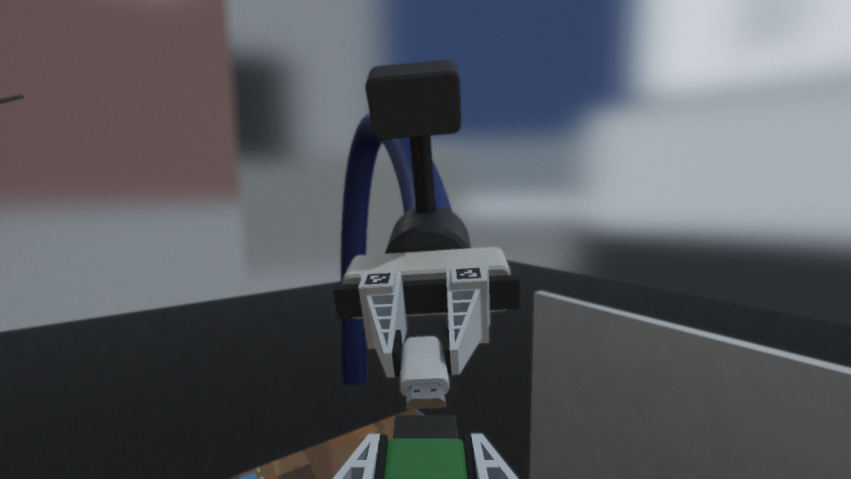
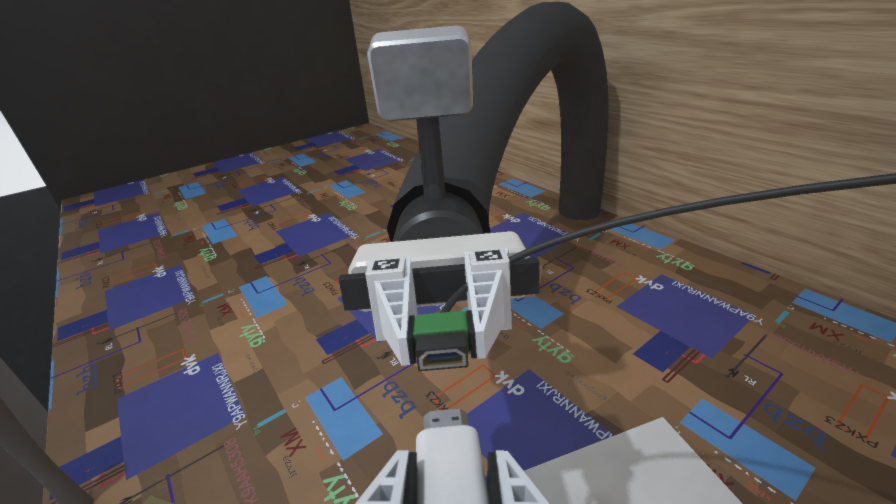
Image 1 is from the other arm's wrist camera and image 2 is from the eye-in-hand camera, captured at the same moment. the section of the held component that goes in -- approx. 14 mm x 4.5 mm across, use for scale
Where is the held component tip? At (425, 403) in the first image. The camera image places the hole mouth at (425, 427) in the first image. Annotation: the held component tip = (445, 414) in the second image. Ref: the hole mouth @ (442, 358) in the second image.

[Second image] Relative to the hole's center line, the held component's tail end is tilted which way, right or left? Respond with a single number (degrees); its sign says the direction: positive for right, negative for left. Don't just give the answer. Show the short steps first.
Tip at (445, 414)
30 mm back along its center line: (452, 499)
If it were straight, that would be at (447, 496)
The difference has a component of 5.2 px right
At about 3.83 px/mm, that's 5.2 / 3.83 = 1.4 mm
Its tail end leans asin(1.4 / 30) = 3° that way, so its tip points left
Final answer: 3

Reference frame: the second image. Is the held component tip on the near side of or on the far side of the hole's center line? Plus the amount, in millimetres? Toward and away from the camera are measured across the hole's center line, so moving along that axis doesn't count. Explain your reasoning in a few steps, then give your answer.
The second image: tip at (445, 414), hole at (442, 358)
The first image: tip at (425, 403), hole at (425, 427)
Let g be the gap along the axis, d the offset away from the second image's camera, and s the offset to the right in the second image
s ≈ 0.3 mm
In the second image it looks 17.7 mm out along the axis: 0.57 g + 0.82 d = 17.7
In the first image it looks 7.8 mm out along the axis: 0.69 g - 0.73 d - 0.05 s = 7.8
Solving: g = 19.7 mm, d = 7.9 mm
Final answer: 7.9 mm to the far side

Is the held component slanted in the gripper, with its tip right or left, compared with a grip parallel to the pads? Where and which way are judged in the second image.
left

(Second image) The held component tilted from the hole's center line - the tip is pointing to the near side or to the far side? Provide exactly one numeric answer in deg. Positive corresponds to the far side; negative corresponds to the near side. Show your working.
Tip at (445, 414)
30 mm back along its center line: (452, 499)
If it were straight, that would be at (447, 496)
The difference has a component of 3.3 px to the far side
At about 2.79 px/mm, that's 3.3 / 2.79 = 1.2 mm
Its tail end leans asin(1.2 / 30) = 2° that way, so its tip points to the near side
Final answer: -2

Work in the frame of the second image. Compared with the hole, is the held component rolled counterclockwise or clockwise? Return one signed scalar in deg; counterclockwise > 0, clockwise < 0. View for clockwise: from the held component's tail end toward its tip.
-2
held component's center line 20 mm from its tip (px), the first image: (423, 370)
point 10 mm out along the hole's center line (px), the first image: (425, 404)
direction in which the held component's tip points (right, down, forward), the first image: [0.04, 0.28, -0.96]
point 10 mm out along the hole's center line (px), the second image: (442, 376)
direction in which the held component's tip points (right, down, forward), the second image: [-0.07, -0.39, 0.92]
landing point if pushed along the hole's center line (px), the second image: (443, 376)
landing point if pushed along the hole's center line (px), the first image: (425, 447)

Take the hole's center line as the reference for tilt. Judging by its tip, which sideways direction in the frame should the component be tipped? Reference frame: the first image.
Left

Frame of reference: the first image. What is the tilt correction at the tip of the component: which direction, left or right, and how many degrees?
Left, 2°

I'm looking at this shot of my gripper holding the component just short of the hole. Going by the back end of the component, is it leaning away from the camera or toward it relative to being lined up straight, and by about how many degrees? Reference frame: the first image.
Away from the camera, 2°

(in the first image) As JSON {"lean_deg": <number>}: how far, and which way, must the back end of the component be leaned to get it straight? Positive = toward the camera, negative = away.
{"lean_deg": 2}
